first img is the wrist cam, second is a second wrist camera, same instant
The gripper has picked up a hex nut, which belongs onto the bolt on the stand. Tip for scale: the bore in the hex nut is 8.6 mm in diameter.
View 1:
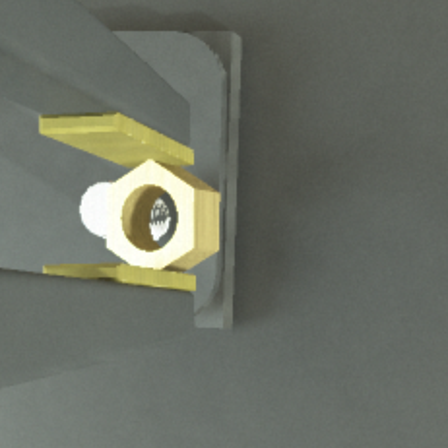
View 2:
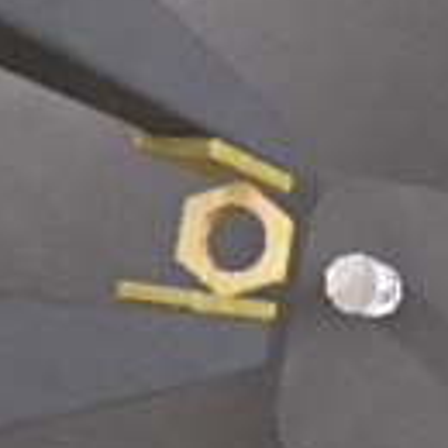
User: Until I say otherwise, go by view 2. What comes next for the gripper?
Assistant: Tilt the hex nut's back end 10° left, pivoting on its leading end. Shift the hex nut 13.5 mm right and 4.7 mm down in the image. Then guide it straight on.
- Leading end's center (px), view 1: (177, 221)
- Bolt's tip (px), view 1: (104, 208)
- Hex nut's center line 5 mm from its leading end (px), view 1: (157, 219)
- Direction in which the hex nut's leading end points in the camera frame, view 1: [0.36, -0.07, 0.93]
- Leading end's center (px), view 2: (239, 243)
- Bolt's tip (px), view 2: (354, 283)
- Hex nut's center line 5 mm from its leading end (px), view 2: (234, 240)
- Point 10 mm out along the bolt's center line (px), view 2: (338, 278)
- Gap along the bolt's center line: 7.7 mm
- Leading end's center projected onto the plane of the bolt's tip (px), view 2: (256, 249)
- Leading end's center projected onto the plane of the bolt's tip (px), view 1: (198, 226)
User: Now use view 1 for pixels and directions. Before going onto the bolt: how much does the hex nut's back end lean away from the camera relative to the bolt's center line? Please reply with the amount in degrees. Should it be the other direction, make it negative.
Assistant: 9
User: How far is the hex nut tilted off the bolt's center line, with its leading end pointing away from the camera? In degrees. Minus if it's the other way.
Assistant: -9
